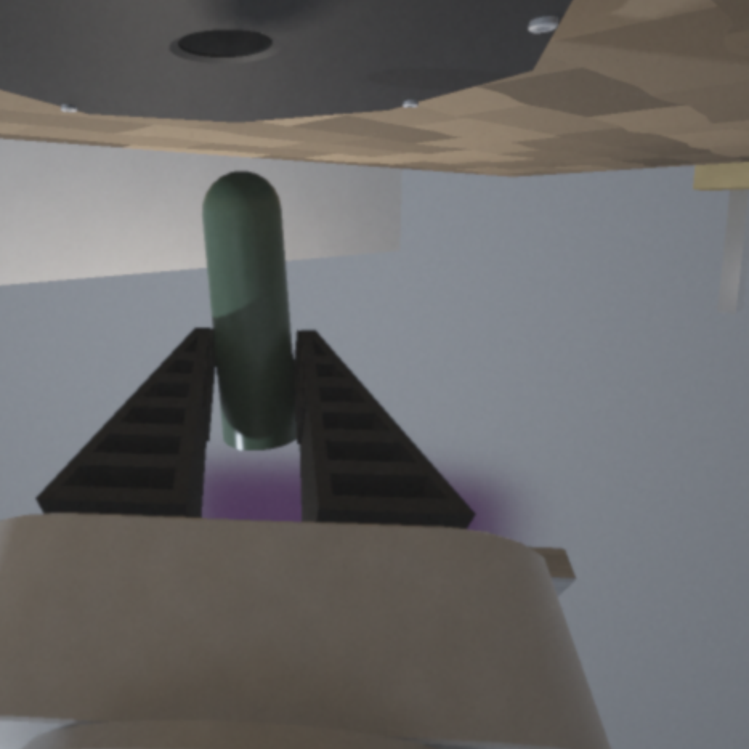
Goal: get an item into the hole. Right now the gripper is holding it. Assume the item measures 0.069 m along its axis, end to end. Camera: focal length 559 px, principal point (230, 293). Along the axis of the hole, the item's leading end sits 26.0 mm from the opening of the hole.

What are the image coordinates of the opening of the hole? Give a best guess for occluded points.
(225, 48)
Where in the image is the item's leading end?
(238, 171)
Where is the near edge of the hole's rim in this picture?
(224, 32)
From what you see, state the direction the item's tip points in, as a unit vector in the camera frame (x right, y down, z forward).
[-0.09, -0.99, -0.13]
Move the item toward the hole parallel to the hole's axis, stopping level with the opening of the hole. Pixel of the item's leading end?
(236, 62)
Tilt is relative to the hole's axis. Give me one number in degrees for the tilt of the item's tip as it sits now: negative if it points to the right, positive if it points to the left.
+4°
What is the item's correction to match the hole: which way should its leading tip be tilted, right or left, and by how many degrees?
Right, 4 degrees
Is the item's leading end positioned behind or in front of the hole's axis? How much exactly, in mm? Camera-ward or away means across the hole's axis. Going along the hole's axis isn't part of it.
Behind, 11.7 mm
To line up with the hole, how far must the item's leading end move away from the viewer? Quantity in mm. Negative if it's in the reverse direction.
-11.7
